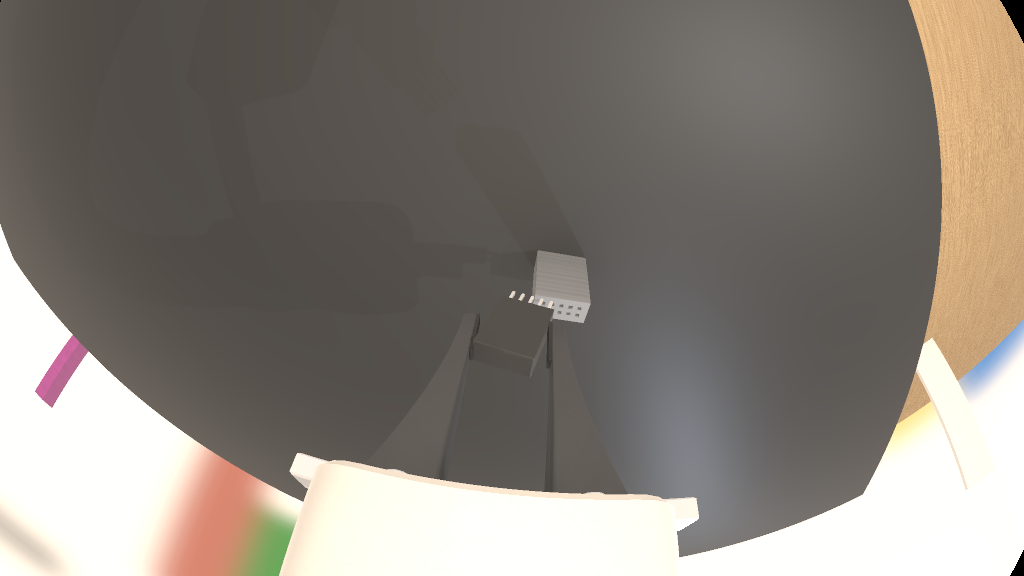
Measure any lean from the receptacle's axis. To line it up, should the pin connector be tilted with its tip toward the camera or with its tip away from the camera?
Tilt it 10° with its tip toward the camera.

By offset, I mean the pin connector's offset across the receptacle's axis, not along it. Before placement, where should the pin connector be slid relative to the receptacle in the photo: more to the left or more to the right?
It should be slid more to the right.

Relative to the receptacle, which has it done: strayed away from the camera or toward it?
toward

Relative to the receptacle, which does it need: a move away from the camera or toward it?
away

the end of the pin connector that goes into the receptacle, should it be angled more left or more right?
left

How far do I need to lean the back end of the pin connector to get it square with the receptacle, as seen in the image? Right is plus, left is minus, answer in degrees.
13°

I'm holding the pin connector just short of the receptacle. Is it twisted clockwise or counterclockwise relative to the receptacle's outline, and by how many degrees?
Counterclockwise, 3 degrees.

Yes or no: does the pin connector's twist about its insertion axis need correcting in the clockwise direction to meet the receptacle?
Yes

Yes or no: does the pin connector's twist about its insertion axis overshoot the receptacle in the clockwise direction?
No
